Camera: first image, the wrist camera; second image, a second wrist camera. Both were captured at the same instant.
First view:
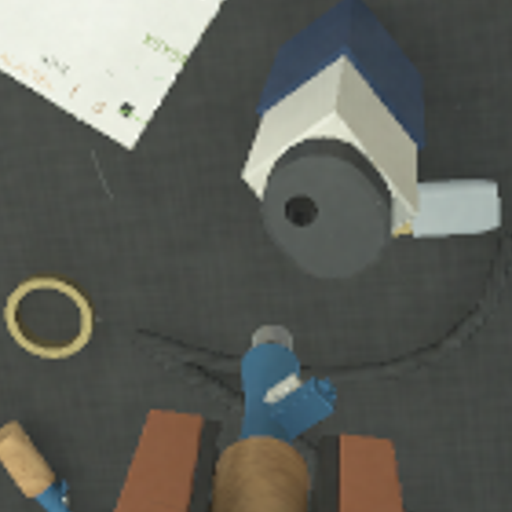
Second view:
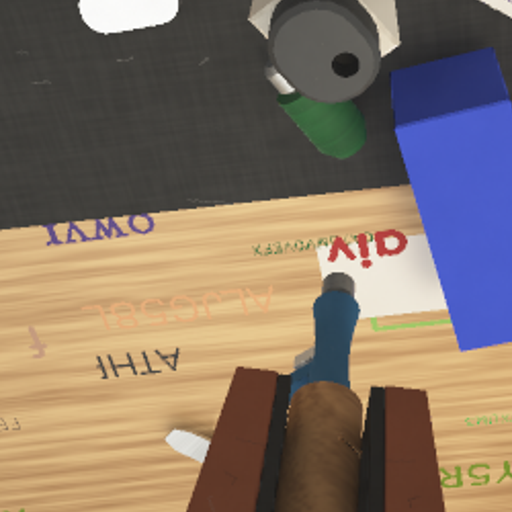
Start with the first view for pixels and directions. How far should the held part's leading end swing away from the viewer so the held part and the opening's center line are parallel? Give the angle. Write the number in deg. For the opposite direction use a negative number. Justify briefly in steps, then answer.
If it were straight, the held part would be seen about 31° from end-on
It's seen about 33° from end-on
Its rear end leans 33 - 31 = 2° away from the viewer, so its leading end points toward the viewer
Answer: 2

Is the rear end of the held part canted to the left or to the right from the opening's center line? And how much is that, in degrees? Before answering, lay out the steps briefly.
Leading end at (272, 341)
30 mm back along its center line: (261, 482)
If it were straight, that would be at (245, 473)
The difference has a component of 17.6 px to the right
At about 8.4 px/mm, that's 17.6 / 8.4 = 2.1 mm
Its rear end leans asin(2.1 / 30) = 4° that way, so its leading end points to the left
Answer: Right, 4°

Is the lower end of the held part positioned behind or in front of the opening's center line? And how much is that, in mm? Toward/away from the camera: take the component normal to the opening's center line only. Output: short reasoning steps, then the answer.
The first view: leading end at (272, 341), opening at (300, 210)
The second view: leading end at (338, 284), opening at (345, 65)
Let g be the gap along the axis, d the offset away from the first view's camera, and s the offset to the right in the first view
s ≈ -0.1 mm
In the first view it looks 19.2 mm out along the axis: 0.42 g + 0.91 d = 19.2
In the second view it looks 39.7 mm out along the axis: 0.47 g - 0.87 d - 0.16 s = 39.7
Solving: g = 66.6 mm, d = -9.6 mm
Answer: In front, 9.6 mm
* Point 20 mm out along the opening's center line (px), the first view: (291, 254)
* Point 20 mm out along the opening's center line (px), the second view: (346, 107)
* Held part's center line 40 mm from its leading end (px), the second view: (320, 470)
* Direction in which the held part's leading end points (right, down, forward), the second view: [0.06, -0.47, 0.88]
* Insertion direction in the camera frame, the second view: [-0.01, -0.51, 0.86]
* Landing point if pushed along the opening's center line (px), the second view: (339, 98)
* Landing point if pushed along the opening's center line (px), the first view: (309, 168)

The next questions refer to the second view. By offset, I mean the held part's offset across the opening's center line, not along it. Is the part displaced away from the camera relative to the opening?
Yes

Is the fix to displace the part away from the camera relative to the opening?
No
